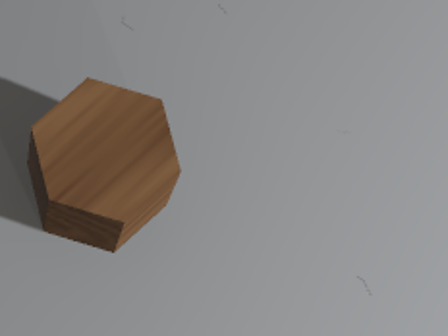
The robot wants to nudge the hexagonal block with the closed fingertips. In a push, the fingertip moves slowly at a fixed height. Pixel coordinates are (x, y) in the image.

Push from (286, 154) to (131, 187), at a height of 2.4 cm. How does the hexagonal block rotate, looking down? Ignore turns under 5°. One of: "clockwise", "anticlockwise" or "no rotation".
clockwise
